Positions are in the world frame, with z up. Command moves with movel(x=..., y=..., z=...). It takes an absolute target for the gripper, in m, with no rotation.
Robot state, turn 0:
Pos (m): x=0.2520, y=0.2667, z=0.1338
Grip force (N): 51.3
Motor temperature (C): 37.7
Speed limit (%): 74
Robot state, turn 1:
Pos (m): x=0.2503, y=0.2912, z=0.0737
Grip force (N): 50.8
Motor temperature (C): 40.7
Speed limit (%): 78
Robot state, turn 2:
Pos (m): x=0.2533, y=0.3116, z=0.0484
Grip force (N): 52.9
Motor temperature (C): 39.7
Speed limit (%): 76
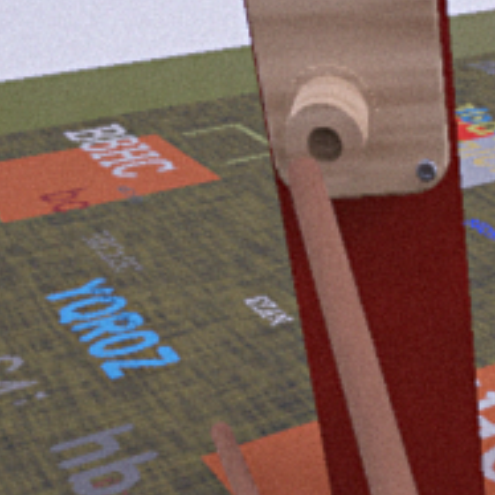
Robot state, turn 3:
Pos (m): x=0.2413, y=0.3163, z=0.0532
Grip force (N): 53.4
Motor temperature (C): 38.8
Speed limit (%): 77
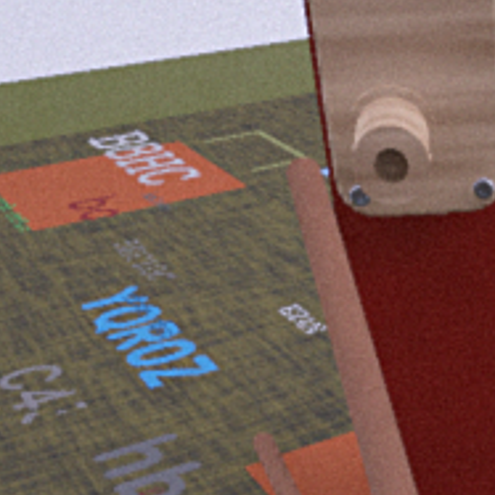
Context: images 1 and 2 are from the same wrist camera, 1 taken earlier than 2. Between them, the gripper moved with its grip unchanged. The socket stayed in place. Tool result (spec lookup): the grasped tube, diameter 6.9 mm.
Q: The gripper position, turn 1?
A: x=0.2503, y=0.2912, z=0.0737
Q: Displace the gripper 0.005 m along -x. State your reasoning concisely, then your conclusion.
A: Now at x=0.2413, y=0.3163, z=0.0532
Move by x=-0.0050, y=0.0000, z=0.0000
x: 0.2413 - 0.0050 = 0.2363
y: 0.3163 + 0.0000 = 0.3163
z: 0.0532 + 0.0000 = 0.0532
=> movel(x=0.2363, y=0.3163, z=0.0532)
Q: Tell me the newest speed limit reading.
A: 77%
